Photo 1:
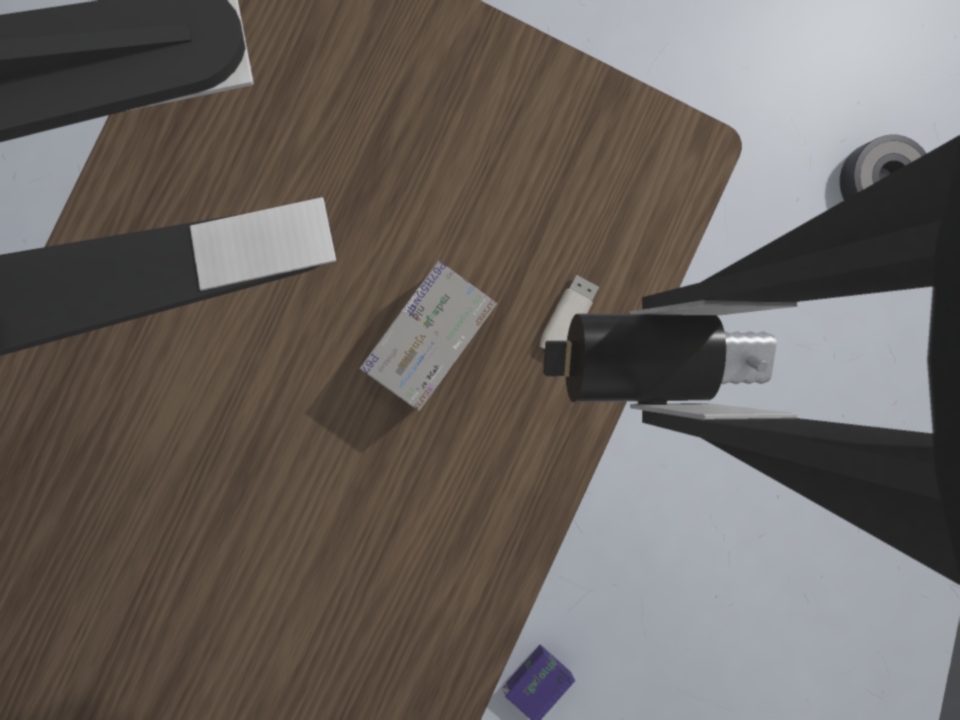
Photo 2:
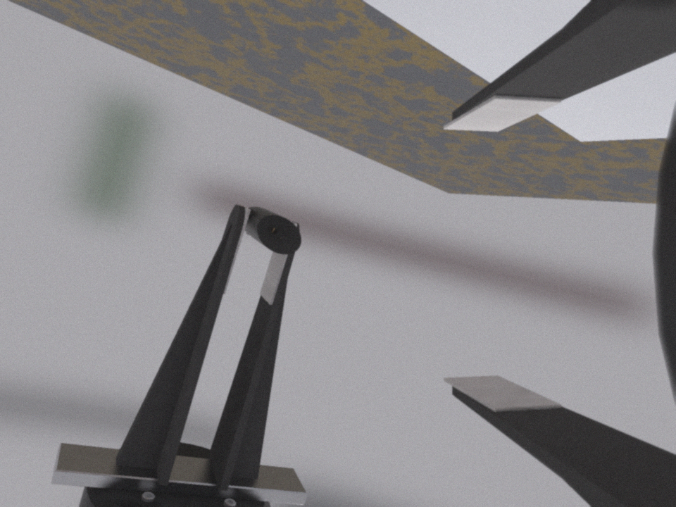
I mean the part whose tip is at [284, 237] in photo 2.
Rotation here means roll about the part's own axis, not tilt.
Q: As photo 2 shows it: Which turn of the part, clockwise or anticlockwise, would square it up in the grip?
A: anticlockwise
